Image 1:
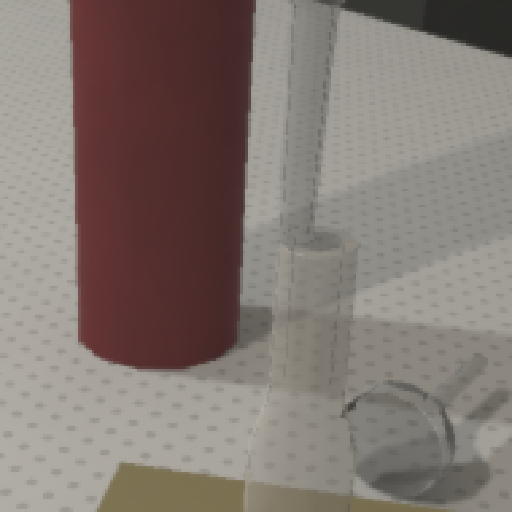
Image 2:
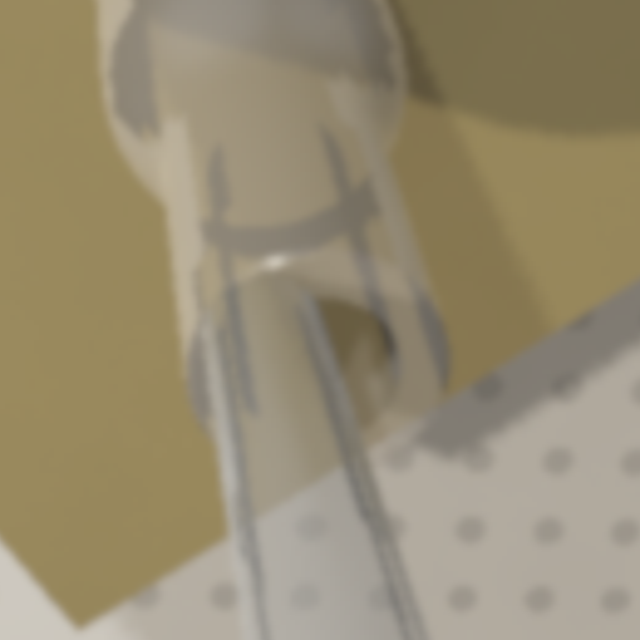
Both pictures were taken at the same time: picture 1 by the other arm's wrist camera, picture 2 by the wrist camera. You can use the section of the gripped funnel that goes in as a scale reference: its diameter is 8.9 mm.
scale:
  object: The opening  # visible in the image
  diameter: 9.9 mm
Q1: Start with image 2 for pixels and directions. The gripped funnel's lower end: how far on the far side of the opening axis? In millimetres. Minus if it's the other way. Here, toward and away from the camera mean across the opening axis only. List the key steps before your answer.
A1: Image 2: tip at [262, 330], opening at [319, 372]
Image 1: tip at [294, 237], opening at [318, 240]
Let g be the gap along the axis, d the offset away from image 2's camera, and s the offset to the right in image 2
s ≈ -2.8 mm
In image 2 it looks -3.2 mm out along the axis: 0.45 g + 0.89 d + 0.02 s = -3.2
In image 1 it looks 0.4 mm out along the axis: 0.92 g - 0.19 d + 0.34 s = 0.4
Solving: g = 0.7 mm, d = -3.9 mm
So: -3.9
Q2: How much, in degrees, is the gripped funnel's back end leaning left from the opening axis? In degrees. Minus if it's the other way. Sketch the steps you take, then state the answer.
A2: Tip at [262, 330]
30 mm back along its center line: [324, 592]
If it were straight, that would be at [310, 594]
The difference has a component of 13.6 px right
At about 20.69 px/mm, that's 13.6 / 20.69 = 0.7 mm
Its back end leans asin(0.7 / 30) = 1° that way, so its tip points left
So: -1
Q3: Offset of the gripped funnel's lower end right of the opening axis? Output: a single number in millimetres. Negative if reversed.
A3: -2.8
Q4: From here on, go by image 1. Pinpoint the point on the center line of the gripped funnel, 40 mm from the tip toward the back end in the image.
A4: [312, 32]
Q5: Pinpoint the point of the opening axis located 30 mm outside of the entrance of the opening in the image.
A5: [330, 91]
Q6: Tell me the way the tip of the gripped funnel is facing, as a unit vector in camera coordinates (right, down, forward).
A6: [-0.03, 0.87, 0.49]
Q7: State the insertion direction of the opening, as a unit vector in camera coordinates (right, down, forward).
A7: [-0.02, 0.87, 0.50]
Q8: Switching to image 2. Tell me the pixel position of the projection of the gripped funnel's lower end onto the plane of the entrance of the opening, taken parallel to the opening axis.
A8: [261, 325]
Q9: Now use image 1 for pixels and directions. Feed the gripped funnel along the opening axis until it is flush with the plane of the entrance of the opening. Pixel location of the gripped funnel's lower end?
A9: [294, 240]
